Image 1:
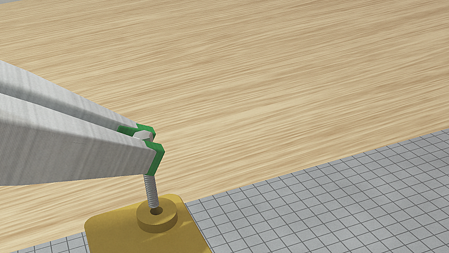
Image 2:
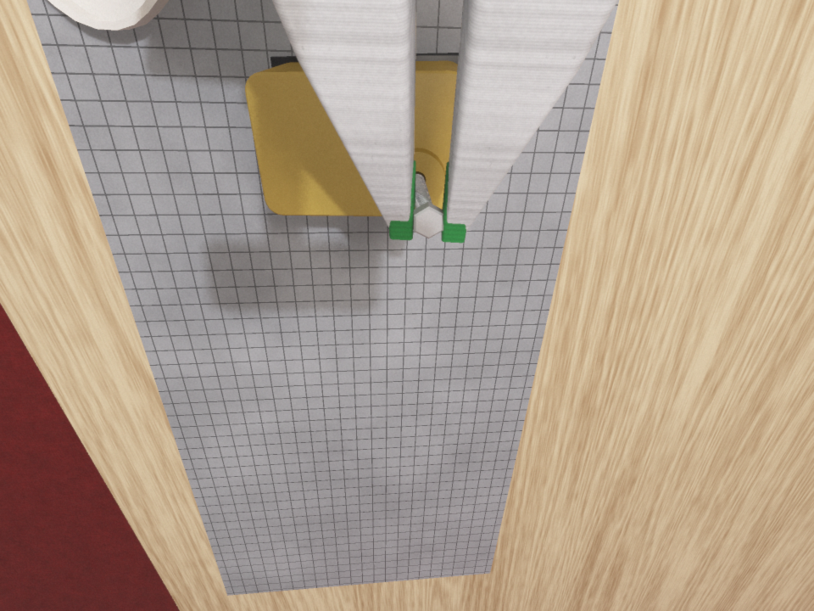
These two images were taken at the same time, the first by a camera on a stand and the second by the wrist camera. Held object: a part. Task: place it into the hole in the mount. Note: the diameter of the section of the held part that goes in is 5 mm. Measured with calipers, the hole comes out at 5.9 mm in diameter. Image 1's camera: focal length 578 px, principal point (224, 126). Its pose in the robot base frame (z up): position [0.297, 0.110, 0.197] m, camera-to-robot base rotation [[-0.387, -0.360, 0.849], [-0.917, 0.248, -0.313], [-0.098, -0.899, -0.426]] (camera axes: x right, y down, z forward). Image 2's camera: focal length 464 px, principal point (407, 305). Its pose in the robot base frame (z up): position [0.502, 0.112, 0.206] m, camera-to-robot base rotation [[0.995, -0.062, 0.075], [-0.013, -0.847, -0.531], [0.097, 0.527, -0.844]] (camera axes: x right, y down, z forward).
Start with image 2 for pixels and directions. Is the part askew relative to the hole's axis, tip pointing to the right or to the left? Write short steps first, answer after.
Tip at (416, 180)
30 mm back along its center line: (426, 214)
If it were straight, that would be at (412, 214)
The difference has a component of 14.0 px to the right
At about 3.68 px/mm, that's 14.0 / 3.68 = 3.8 mm
Its back end leans asin(3.8 / 30) = 7° that way, so its tip points to the left
Answer: left

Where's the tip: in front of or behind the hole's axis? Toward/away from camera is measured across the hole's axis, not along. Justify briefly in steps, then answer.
Image 2: tip at (416, 180), hole at (417, 180)
Image 1: tip at (153, 205), hole at (156, 210)
Let g be the gap along the axis, d the offset away from image 2's camera, and s the offset to the right in image 2
s ≈ 0.0 mm
In image 2 it looks 0.2 mm out along the axis: 0.29 g + 0.96 d = 0.2
In image 1 it looks 2.5 mm out along the axis: 0.75 g + 0.06 d + 0.66 s = 2.5
Solving: g = 3.4 mm, d = -0.8 mm
Answer: in front
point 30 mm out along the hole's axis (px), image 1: (149, 157)
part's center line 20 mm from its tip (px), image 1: (147, 167)
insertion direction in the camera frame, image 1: [0.04, 0.83, 0.55]
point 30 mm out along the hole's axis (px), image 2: (412, 212)
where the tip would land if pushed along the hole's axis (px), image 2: (417, 177)
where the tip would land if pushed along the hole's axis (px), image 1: (154, 211)
